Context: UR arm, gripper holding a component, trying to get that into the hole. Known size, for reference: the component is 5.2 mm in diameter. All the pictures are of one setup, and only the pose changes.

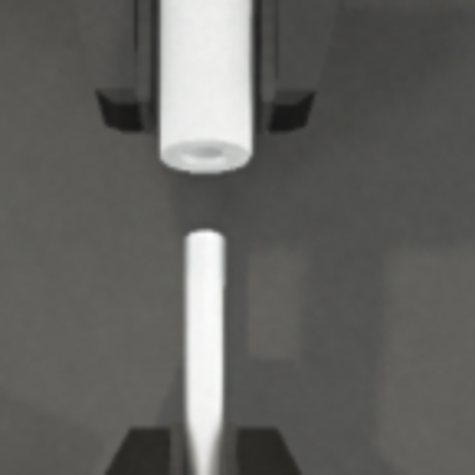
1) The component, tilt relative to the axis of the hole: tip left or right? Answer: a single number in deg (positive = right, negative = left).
0.0

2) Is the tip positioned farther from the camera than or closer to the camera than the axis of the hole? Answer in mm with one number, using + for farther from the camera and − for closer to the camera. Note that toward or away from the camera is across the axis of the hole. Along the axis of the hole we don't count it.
0.0
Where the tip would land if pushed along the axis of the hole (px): [205, 156]
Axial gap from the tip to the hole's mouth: 10.5 mm

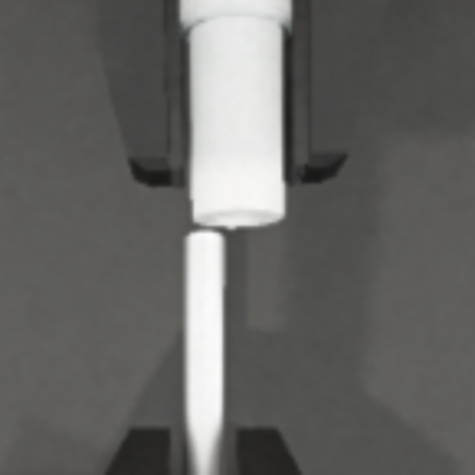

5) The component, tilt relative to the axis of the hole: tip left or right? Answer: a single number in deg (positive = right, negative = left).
1.3
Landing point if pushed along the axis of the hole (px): [204, 218]
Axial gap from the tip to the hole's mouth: 2.3 mm

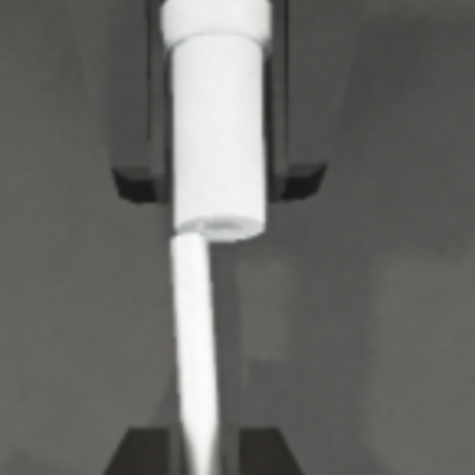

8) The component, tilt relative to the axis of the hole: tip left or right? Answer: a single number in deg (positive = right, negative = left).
-2.3

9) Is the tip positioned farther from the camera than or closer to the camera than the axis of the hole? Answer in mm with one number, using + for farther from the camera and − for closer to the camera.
0.2
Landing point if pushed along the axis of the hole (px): [188, 229]
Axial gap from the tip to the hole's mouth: 1.2 mm

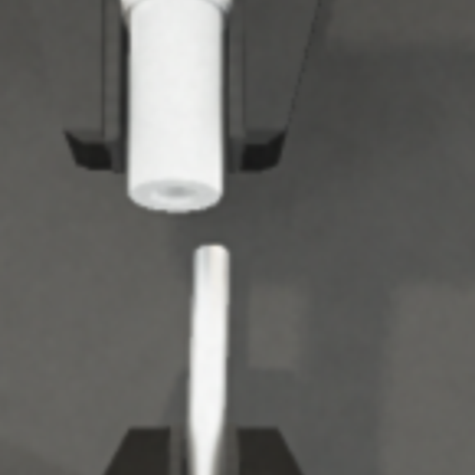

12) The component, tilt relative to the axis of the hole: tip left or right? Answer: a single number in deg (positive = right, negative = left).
1.9

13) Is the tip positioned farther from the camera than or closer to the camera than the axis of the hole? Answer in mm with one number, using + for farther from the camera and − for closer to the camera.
9.1
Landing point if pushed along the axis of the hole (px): [212, 218]
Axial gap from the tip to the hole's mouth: 5.0 mm

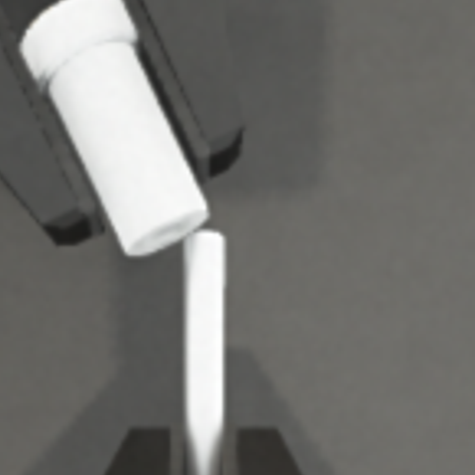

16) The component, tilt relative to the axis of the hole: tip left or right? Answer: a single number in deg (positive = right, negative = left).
25.7

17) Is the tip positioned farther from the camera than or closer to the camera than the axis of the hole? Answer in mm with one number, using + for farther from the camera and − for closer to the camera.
2.3
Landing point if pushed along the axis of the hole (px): [198, 222]
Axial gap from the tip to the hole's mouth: 2.0 mm

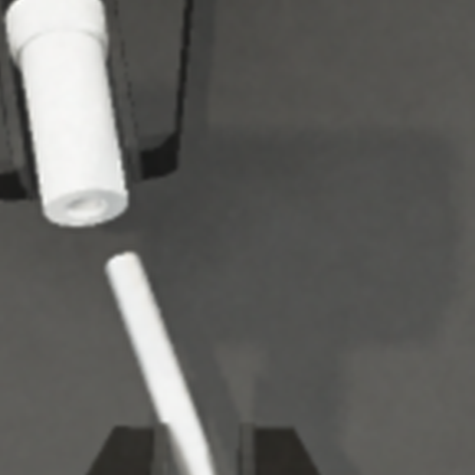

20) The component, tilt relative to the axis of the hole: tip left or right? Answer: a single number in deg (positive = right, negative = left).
-10.1

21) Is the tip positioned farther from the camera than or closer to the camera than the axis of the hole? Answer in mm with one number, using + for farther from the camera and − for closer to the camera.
-2.3
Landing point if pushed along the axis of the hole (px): [111, 197]
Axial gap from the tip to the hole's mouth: 9.7 mm

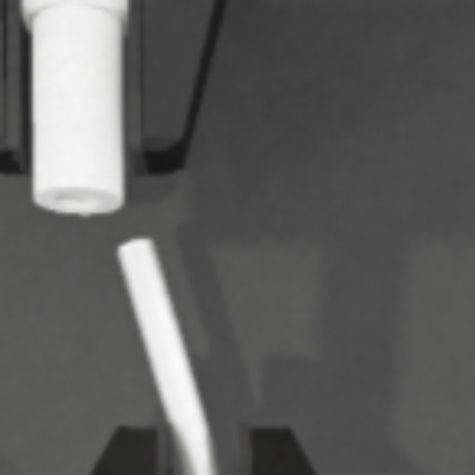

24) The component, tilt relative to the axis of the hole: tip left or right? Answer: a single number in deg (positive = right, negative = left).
-16.8

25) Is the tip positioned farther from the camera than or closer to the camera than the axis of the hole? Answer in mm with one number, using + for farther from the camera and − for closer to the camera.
-3.3
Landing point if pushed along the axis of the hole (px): [134, 195]
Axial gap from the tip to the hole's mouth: 6.7 mm
